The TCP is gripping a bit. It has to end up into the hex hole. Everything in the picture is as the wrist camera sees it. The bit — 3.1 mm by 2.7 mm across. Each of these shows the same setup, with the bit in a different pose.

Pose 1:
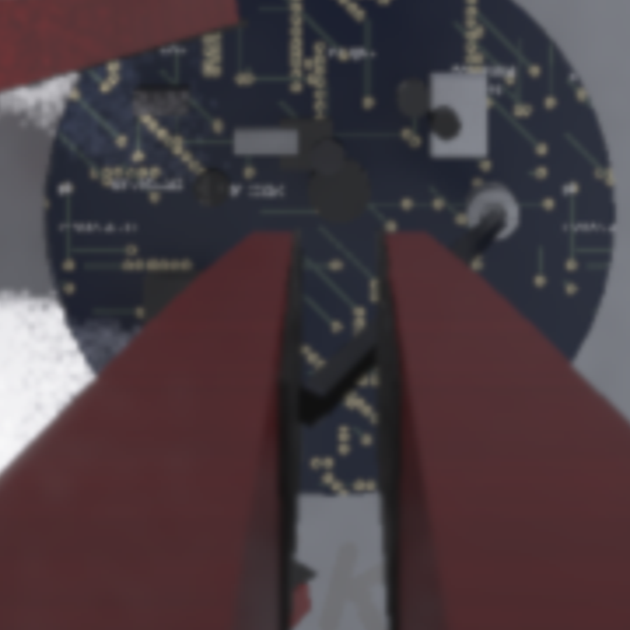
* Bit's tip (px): (495, 221)
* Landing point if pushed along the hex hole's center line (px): (492, 215)

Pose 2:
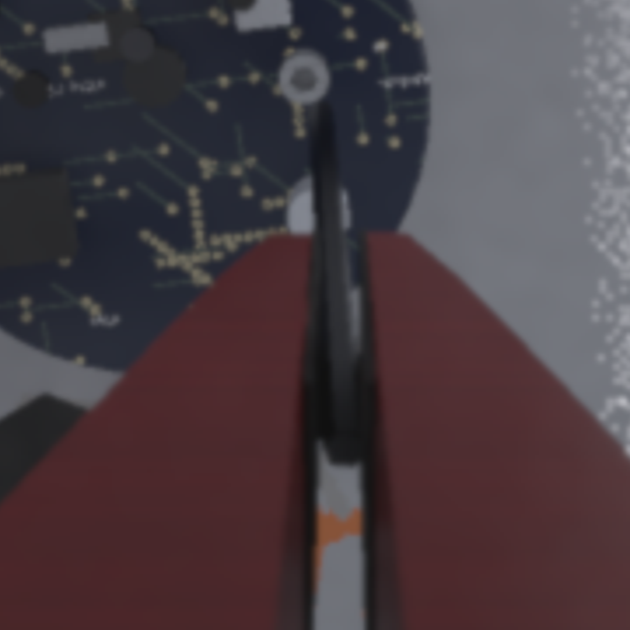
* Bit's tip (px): (321, 110)
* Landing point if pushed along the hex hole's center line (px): (320, 99)

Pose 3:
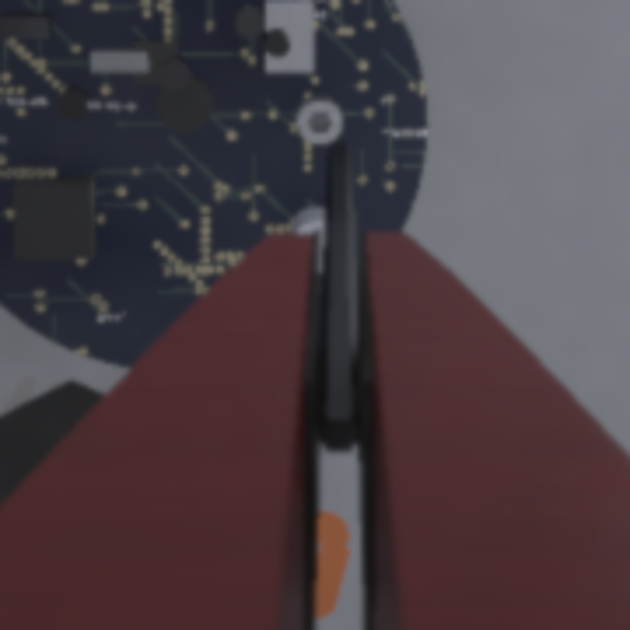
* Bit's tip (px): (339, 152)
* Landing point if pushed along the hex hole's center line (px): (324, 107)

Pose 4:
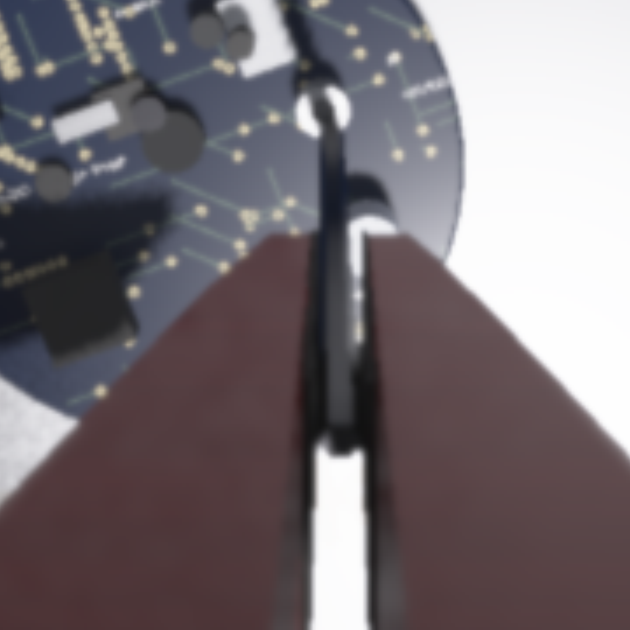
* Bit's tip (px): (331, 133)
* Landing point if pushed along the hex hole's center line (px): (331, 133)

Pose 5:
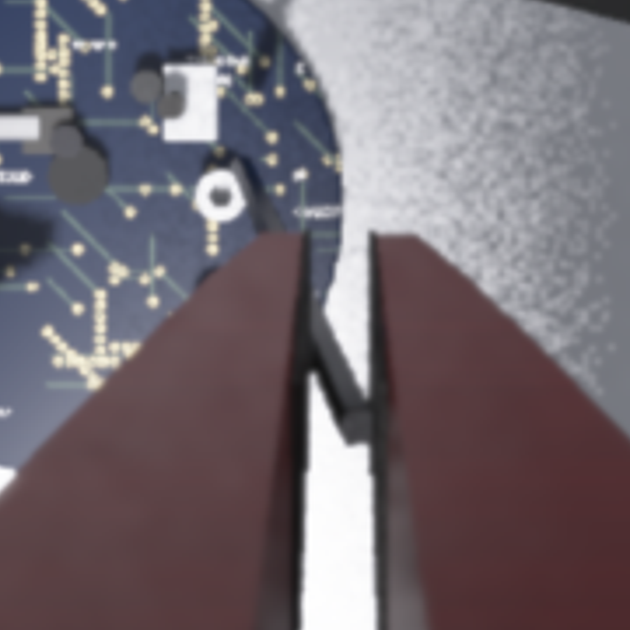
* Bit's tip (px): (242, 167)
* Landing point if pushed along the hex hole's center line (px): (248, 157)

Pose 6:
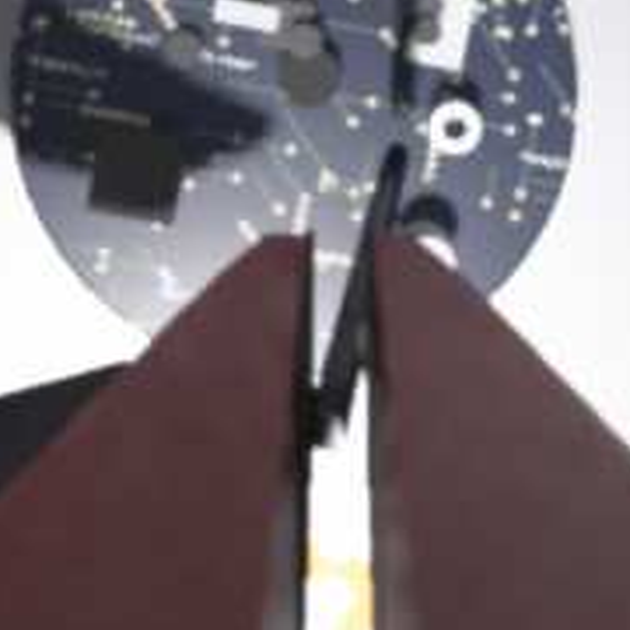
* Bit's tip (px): (397, 153)
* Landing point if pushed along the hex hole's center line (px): (396, 148)

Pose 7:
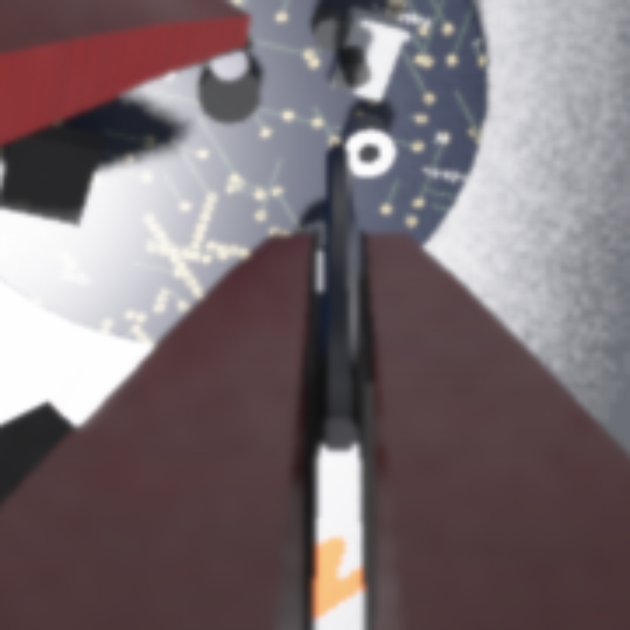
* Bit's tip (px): (339, 152)
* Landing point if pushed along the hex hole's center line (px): (334, 134)
